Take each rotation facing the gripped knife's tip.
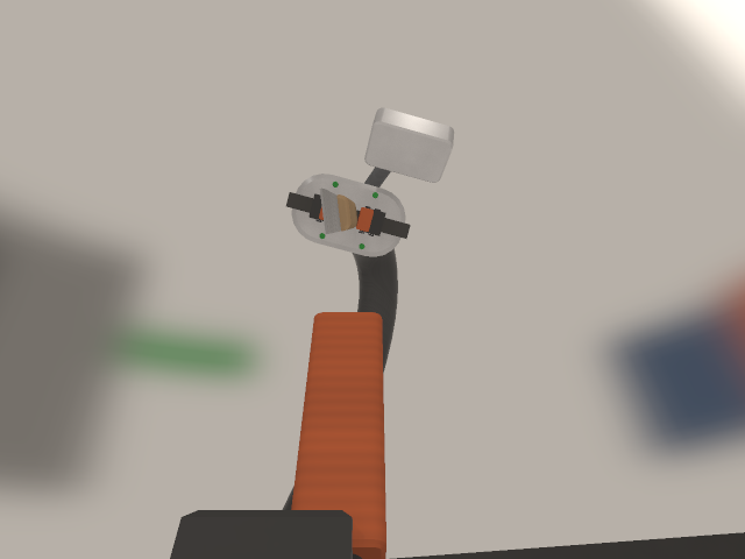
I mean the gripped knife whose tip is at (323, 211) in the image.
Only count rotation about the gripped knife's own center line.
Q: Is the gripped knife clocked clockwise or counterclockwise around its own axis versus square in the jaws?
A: Counterclockwise
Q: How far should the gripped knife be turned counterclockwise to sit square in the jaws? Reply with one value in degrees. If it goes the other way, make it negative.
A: -22
